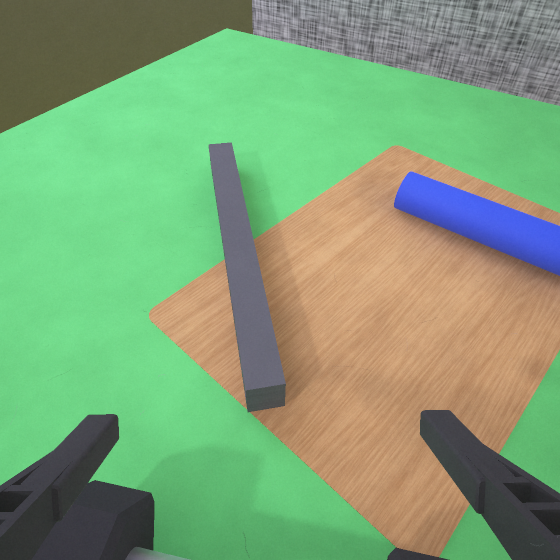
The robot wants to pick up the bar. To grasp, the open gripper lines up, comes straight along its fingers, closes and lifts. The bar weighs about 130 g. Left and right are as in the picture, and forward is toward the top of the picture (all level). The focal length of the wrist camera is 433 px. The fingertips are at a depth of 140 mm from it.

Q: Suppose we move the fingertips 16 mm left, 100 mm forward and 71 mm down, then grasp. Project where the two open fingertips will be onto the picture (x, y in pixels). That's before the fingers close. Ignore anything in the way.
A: [165, 316] and [327, 315]

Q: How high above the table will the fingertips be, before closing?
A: 27 mm

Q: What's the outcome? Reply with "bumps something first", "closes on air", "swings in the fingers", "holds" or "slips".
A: holds
